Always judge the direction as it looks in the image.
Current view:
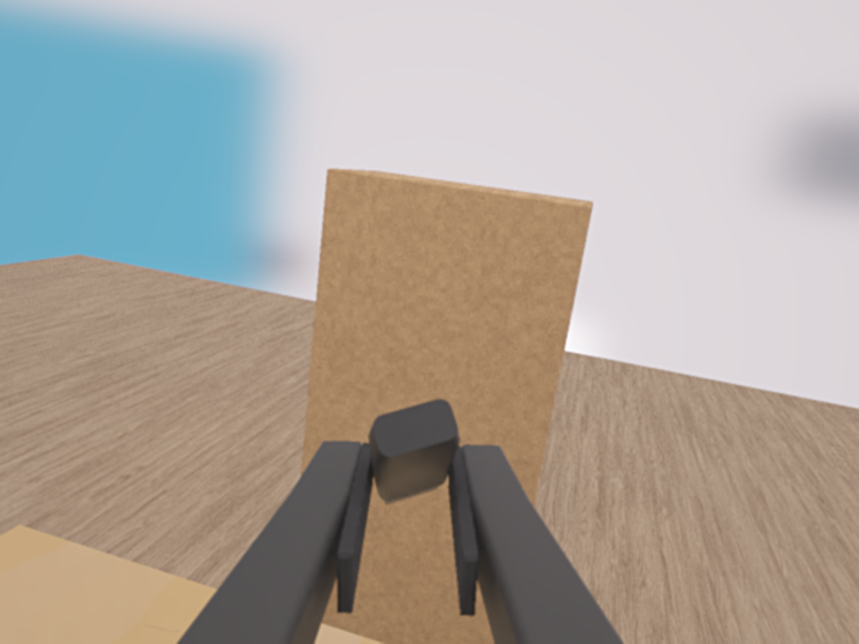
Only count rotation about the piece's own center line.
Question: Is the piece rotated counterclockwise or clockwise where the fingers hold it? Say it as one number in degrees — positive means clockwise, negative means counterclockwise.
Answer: -19
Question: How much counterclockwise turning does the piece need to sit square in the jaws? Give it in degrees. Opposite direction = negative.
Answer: -19
